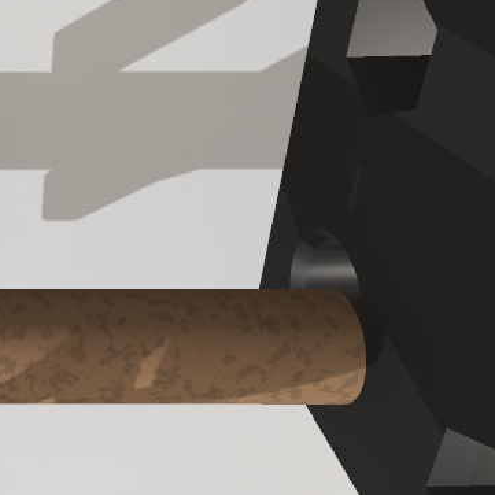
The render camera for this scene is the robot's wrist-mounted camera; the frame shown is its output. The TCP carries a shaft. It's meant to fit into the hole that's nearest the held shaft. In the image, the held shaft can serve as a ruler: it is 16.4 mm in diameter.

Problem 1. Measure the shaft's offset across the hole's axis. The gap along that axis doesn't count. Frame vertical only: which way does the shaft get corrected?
Toward the top
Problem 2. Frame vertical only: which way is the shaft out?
Toward the bottom
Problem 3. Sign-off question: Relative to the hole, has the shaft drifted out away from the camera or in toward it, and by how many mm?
In toward the camera, 11.1 mm
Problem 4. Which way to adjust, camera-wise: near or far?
Far.
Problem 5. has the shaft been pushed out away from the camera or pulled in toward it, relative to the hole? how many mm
pulled in toward the camera, 11.1 mm
